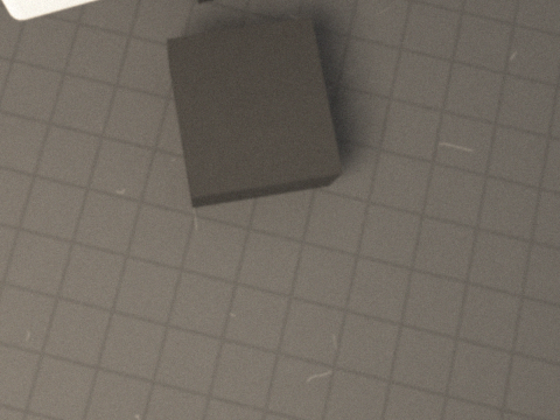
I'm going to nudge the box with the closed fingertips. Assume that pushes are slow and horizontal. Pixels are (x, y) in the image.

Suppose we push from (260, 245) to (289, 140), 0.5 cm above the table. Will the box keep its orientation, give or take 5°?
No.
